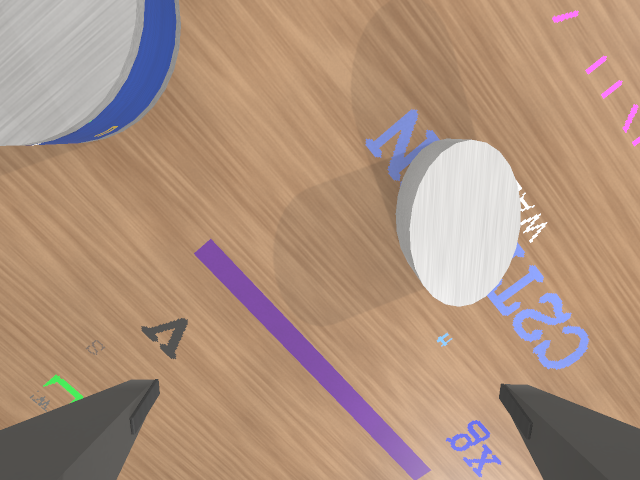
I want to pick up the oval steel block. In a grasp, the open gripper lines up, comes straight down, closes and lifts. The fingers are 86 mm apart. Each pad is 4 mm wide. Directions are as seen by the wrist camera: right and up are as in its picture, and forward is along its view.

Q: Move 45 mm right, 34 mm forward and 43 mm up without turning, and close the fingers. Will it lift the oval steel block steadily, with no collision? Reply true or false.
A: true

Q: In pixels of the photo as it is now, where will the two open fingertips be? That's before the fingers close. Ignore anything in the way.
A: (333, 221) and (589, 225)

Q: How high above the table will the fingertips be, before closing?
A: 20 mm

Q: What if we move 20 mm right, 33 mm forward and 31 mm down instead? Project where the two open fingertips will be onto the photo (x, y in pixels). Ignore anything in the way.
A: (257, 444) and (514, 448)

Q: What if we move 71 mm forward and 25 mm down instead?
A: (224, 384) and (426, 387)
